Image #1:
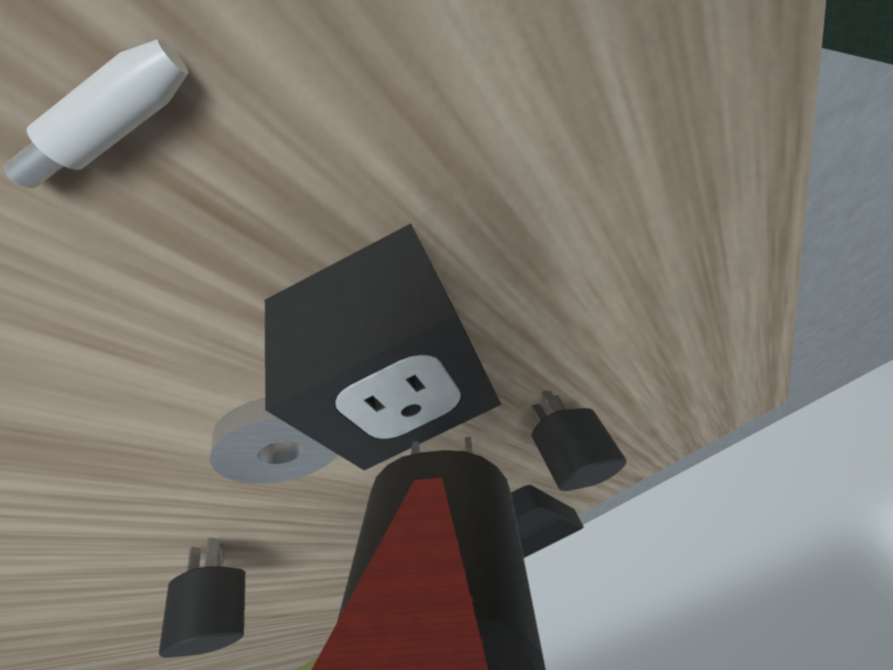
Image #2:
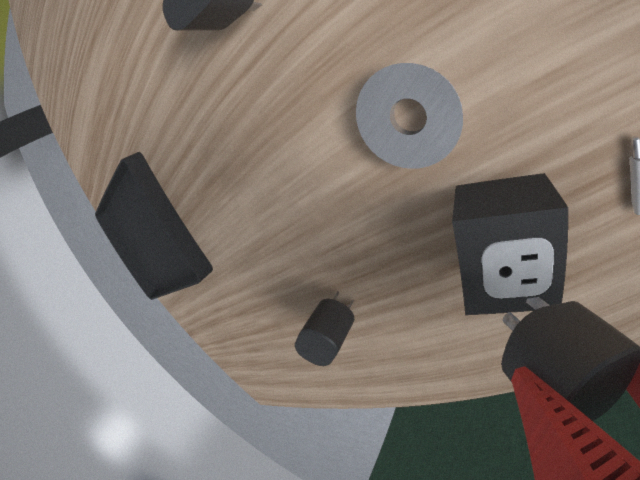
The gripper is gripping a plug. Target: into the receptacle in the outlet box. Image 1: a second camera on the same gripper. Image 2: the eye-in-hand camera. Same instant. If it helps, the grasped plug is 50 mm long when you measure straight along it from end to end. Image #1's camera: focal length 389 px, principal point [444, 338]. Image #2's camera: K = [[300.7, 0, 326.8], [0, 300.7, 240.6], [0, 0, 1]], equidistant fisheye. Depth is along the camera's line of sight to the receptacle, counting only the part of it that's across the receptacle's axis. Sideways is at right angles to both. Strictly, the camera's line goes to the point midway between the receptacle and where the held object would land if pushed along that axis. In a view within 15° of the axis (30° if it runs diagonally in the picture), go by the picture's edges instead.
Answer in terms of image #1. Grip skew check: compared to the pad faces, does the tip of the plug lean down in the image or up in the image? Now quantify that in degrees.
0°
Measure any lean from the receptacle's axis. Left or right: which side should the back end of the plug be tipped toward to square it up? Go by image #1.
Right
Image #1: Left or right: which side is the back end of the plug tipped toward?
Left
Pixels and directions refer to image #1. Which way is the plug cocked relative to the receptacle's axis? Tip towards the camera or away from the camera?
Away
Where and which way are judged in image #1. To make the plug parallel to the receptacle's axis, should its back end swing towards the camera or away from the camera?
Away
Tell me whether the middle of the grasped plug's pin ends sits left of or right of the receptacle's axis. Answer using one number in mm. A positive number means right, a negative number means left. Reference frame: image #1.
5.7
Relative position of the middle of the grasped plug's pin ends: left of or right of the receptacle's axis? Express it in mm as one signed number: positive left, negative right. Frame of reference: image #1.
-5.7
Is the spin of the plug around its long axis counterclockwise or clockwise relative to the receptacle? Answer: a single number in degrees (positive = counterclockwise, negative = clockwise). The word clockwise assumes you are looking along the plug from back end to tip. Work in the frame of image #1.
-17
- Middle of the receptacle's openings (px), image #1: [402, 401]
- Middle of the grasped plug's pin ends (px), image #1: [445, 465]
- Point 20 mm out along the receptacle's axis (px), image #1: [421, 466]
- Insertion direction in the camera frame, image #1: [-0.30, -0.70, 0.65]
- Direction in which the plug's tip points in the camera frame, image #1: [0.01, -0.37, 0.93]
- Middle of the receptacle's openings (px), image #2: [518, 270]
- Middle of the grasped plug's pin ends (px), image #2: [518, 315]
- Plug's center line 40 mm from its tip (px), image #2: [584, 376]
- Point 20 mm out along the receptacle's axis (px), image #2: [522, 301]
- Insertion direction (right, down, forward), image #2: [0.40, -0.50, 0.76]
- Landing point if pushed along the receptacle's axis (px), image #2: [514, 281]
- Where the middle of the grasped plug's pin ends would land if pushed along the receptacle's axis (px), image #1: [422, 396]
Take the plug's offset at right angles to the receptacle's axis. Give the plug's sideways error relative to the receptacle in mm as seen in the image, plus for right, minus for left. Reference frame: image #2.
-2.4 mm
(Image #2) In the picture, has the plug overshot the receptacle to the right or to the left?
It has overshot to the left.
